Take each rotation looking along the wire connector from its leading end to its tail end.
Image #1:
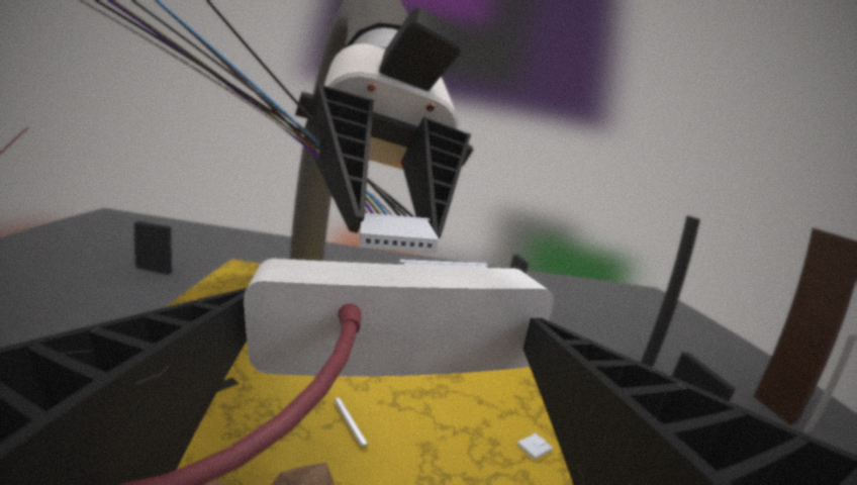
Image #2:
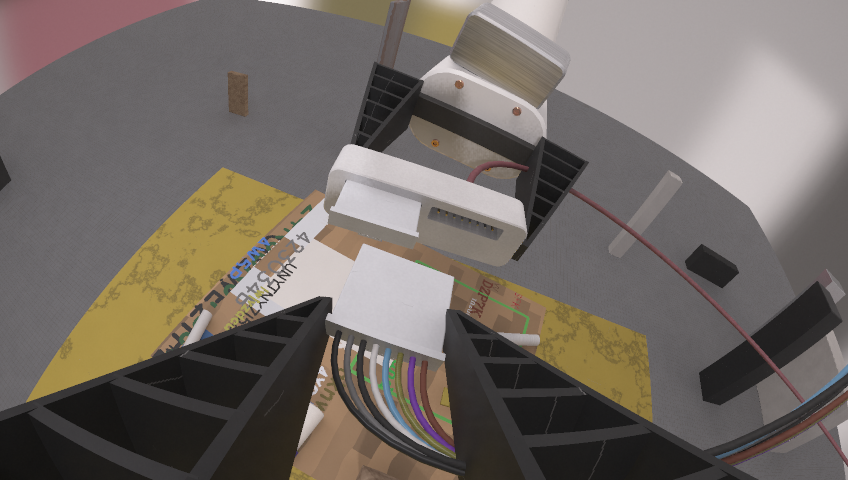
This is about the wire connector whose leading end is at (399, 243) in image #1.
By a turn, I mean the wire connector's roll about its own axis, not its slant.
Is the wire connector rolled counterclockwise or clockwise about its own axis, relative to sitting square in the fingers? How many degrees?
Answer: counterclockwise, 11°
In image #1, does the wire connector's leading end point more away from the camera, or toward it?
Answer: toward
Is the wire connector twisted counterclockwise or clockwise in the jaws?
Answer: counterclockwise
